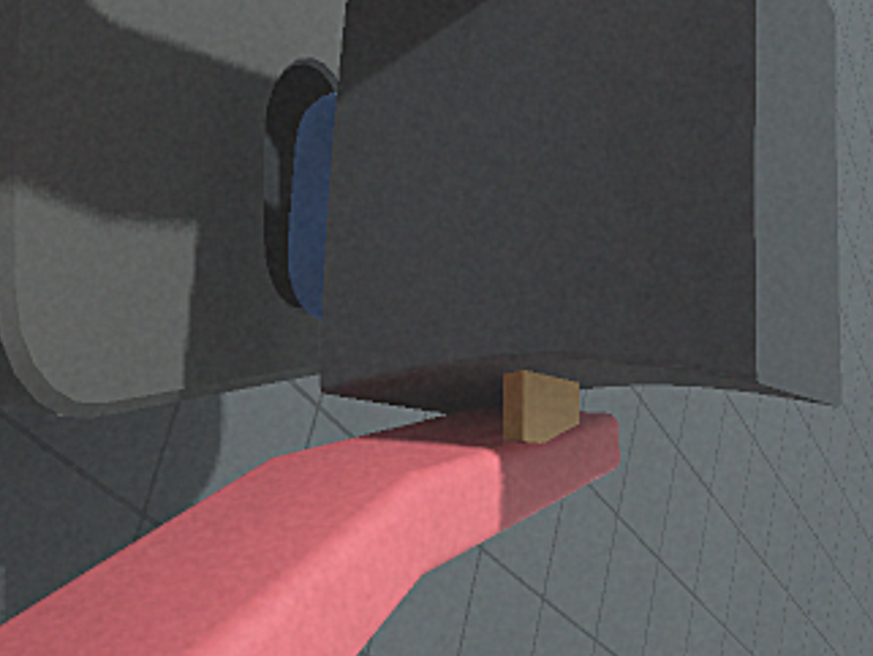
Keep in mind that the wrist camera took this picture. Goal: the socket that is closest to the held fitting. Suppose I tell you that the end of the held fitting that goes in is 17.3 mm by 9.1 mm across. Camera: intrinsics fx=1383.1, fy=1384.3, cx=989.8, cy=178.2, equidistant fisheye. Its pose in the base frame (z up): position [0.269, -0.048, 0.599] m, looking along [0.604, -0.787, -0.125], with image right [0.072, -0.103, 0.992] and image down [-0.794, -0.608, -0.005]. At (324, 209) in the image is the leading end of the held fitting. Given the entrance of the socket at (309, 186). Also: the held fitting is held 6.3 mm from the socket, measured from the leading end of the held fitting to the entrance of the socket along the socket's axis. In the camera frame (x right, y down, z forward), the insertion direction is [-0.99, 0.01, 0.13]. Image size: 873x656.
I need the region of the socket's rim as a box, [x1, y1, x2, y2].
[267, 64, 347, 307]
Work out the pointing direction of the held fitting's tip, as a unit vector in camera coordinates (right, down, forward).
[-0.99, 0.07, 0.12]
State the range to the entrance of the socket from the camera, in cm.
11.6 cm
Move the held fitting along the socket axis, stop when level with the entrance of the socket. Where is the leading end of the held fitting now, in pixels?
(259, 208)
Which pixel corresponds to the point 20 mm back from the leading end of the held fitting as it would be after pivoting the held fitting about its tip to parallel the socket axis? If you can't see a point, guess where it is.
(560, 209)
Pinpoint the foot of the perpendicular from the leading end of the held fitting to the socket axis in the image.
(371, 185)
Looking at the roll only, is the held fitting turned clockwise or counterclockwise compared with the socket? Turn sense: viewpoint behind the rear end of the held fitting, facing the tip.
clockwise
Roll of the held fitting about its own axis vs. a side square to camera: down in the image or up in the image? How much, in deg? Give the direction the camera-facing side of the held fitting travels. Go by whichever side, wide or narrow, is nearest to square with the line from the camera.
up, 15°
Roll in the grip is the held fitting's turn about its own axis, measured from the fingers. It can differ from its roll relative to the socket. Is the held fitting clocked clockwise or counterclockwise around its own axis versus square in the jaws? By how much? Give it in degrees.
clockwise, 12°
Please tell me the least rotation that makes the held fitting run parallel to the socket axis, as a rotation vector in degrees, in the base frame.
[2, -3, 0]
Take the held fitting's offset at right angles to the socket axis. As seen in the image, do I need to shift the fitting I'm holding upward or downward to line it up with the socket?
upward
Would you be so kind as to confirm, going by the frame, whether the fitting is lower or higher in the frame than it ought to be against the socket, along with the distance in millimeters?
Lower, 1.8 mm
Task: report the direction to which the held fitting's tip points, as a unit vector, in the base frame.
[-0.05, -0.04, -1.00]
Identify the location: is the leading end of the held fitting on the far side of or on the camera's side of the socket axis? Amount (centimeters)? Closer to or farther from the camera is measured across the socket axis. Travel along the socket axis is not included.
camera's side, 0.68 cm
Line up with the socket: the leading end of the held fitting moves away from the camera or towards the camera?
away
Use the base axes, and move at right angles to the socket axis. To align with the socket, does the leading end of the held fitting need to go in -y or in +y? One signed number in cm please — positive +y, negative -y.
-0.44
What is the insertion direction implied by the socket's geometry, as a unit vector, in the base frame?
[0.00, 0.00, -1.00]
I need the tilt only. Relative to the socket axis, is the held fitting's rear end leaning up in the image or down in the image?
up
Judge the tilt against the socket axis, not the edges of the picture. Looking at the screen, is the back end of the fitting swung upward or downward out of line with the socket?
upward
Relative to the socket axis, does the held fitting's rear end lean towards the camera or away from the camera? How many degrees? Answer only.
0°
